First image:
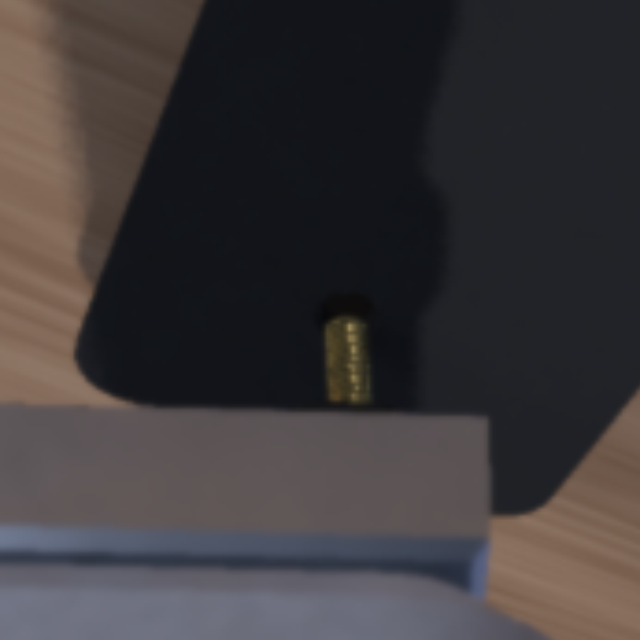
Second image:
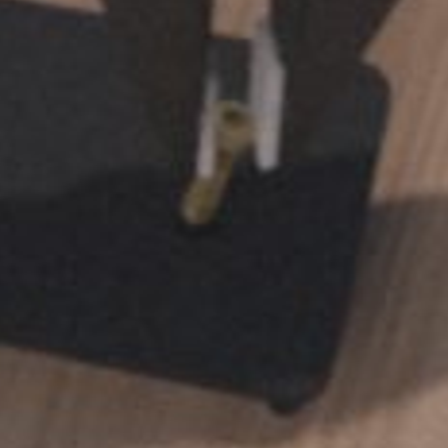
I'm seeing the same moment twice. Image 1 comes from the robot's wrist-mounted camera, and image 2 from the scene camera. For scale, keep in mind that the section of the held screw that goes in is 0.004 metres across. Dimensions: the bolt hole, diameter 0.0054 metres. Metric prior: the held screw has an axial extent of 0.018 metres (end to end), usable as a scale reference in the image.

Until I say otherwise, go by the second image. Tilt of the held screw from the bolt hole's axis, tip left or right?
left
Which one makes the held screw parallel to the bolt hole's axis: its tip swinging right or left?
right
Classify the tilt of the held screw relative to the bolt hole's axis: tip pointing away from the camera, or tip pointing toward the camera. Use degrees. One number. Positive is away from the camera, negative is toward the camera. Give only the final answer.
-9
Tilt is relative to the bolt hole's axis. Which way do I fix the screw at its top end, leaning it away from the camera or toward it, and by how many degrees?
Toward the camera, 9°
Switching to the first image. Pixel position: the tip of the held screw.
(346, 327)
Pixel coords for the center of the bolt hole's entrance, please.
(347, 316)
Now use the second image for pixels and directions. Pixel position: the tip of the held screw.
(196, 212)
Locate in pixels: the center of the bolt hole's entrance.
(196, 219)
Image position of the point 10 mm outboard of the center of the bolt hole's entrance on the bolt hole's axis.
(198, 177)
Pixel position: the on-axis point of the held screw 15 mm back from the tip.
(226, 135)
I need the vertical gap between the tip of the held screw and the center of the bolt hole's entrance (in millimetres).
1.7 mm
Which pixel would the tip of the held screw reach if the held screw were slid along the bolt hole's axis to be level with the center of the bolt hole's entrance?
(195, 219)
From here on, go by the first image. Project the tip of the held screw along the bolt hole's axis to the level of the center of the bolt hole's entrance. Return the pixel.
(347, 315)
